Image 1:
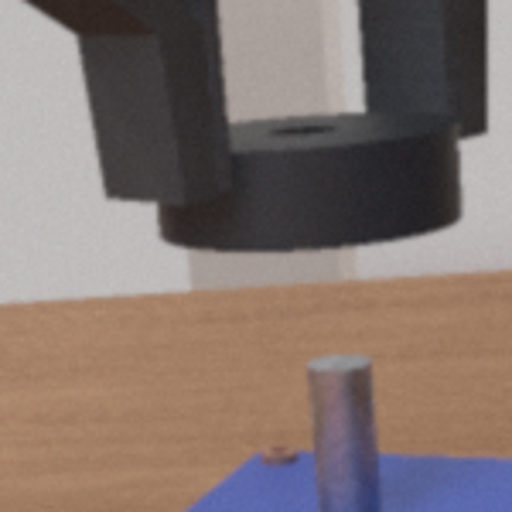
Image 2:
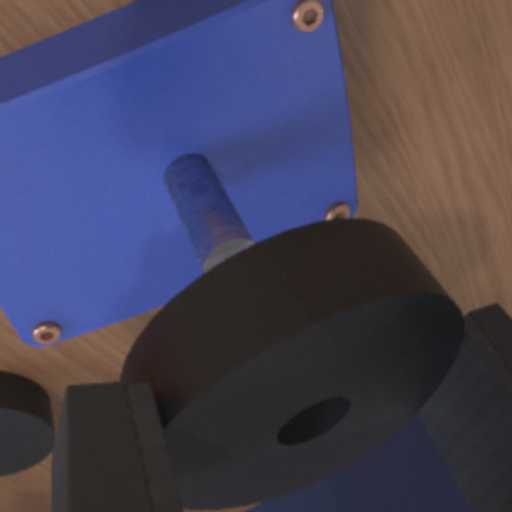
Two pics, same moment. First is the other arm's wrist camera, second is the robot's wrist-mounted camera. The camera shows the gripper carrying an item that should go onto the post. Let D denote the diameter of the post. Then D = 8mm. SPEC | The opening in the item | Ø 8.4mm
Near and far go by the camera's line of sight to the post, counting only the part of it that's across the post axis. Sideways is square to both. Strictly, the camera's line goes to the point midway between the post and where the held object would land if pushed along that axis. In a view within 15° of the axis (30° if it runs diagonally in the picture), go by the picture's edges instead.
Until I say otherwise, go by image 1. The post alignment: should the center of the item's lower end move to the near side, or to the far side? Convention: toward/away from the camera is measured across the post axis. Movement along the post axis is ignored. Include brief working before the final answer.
Image 1: leading end at (309, 226), post at (339, 362)
Image 2: leading end at (275, 343), post at (230, 261)
Let g be the gap along the axis, d the offset away from image 1's camera, and s the offset to the right in image 1
s ≈ -2.4 mm
In image 1 it looks 16.9 mm out along the axis: 0.97 g + 0.24 d = 16.9
In image 2 it looks 0.5 mm across the axis (right is positive): 0.98 d + 0.21 s = 0.5
Solving: g = 17.2 mm, d = 1.0 mm
Answer: near side
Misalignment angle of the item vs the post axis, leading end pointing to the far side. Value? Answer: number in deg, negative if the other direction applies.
-1
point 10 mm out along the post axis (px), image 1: (333, 283)
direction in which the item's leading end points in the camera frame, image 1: [0.08, 0.98, 0.20]
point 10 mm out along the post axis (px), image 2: (255, 313)
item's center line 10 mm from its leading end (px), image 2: (308, 409)
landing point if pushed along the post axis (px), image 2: (229, 248)
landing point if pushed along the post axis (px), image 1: (320, 362)
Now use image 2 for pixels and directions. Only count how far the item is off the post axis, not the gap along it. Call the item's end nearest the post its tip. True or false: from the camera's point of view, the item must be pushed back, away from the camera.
True
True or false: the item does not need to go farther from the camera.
False
